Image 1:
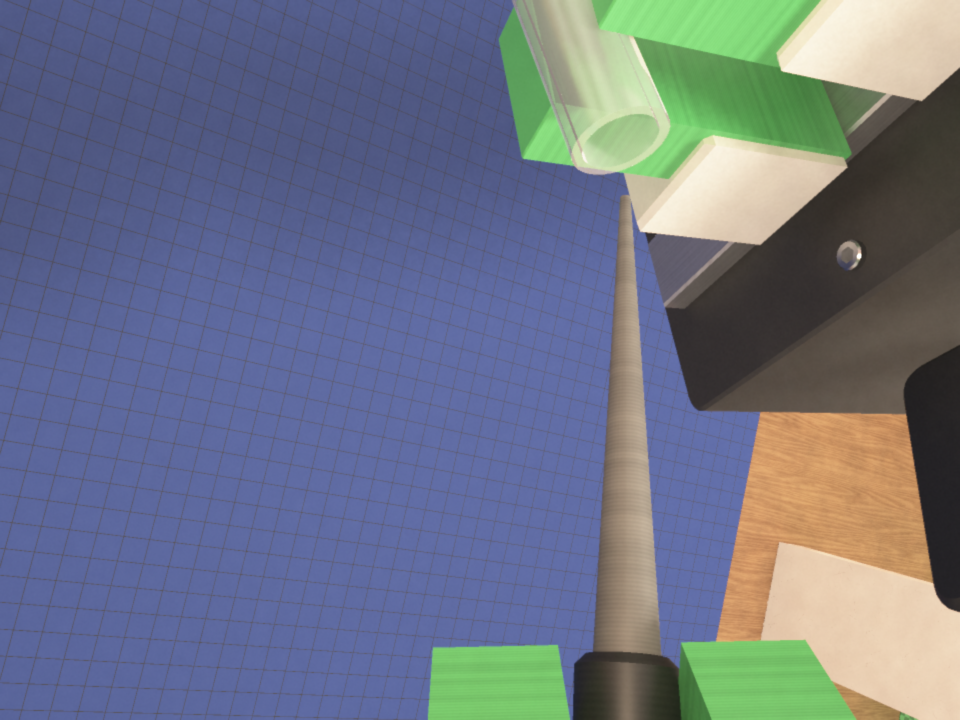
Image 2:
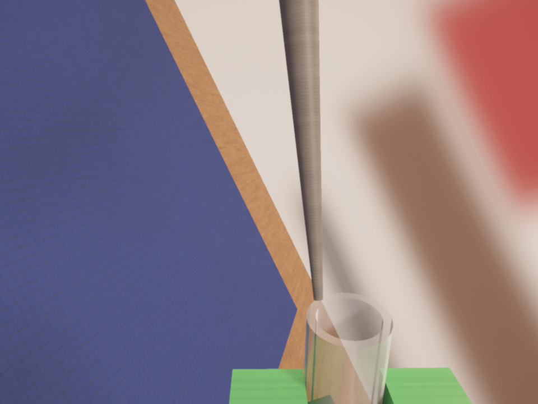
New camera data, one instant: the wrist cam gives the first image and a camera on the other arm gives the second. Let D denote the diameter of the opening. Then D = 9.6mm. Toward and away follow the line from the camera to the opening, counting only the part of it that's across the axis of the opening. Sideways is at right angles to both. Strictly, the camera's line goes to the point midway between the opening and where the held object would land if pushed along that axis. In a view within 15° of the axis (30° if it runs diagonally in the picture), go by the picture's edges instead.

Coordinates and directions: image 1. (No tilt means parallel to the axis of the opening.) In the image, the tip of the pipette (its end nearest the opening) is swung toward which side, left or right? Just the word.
right

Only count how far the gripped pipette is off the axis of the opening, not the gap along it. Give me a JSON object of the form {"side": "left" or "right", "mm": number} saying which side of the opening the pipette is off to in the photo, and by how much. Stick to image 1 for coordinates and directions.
{"side": "left", "mm": 2.0}

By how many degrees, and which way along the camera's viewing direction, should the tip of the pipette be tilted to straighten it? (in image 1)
10° toward the camera

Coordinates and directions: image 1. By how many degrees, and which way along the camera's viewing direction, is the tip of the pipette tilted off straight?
10° away from the camera

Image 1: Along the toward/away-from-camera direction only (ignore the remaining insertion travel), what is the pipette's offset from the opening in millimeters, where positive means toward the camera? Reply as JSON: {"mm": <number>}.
{"mm": -4.8}

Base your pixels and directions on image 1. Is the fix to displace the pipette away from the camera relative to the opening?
No
